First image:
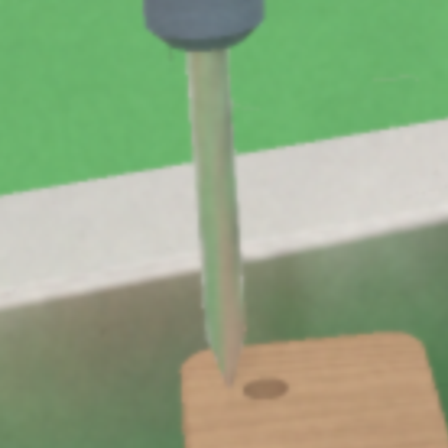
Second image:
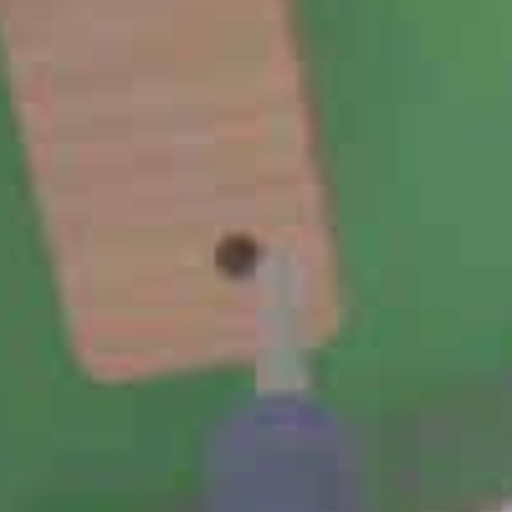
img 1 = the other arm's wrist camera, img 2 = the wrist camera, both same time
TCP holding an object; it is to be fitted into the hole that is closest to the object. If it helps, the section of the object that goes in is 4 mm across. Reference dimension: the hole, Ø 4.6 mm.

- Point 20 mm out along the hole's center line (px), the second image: (234, 354)
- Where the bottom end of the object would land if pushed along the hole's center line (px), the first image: (230, 399)
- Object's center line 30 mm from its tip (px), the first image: (210, 108)
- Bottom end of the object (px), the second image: (275, 242)
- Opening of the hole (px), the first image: (265, 388)
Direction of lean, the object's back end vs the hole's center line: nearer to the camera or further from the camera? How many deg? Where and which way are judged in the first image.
Further, 1 deg
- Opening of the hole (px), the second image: (239, 258)
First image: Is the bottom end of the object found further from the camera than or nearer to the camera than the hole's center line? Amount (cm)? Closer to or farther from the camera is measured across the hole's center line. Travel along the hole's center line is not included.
Nearer, 0.17 cm
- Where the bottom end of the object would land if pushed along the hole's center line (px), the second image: (275, 236)
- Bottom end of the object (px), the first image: (229, 386)
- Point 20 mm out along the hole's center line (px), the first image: (258, 209)
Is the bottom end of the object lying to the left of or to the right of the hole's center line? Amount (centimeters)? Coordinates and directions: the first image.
Left, 0.36 cm
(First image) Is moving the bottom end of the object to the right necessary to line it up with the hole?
Yes
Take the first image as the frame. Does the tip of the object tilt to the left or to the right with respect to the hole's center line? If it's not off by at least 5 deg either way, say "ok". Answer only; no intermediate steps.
ok
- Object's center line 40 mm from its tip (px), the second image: (284, 464)
